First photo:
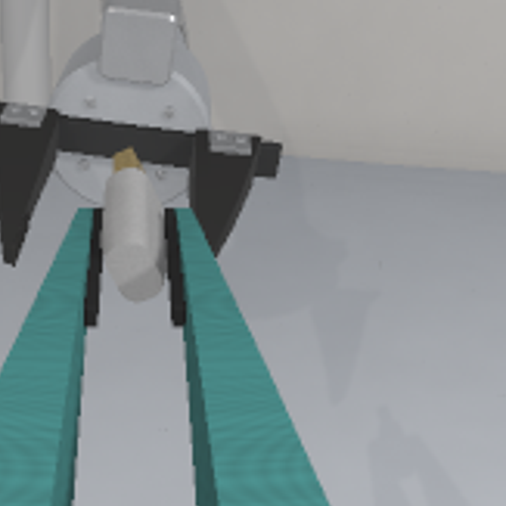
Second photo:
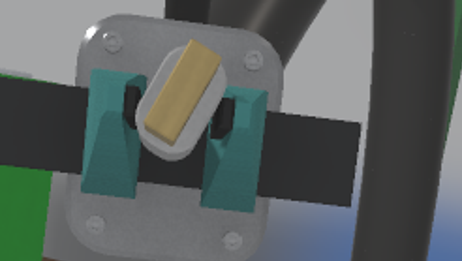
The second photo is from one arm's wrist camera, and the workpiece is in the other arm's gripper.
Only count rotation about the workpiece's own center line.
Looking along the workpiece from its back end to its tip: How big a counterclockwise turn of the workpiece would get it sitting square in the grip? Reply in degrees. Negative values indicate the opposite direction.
-25

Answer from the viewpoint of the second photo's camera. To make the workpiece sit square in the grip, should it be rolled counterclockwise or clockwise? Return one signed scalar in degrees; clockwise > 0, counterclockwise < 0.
-25

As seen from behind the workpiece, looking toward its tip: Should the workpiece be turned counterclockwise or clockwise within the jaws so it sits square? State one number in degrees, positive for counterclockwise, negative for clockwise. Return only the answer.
-25

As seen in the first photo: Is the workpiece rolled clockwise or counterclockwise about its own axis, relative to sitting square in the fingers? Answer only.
Counterclockwise
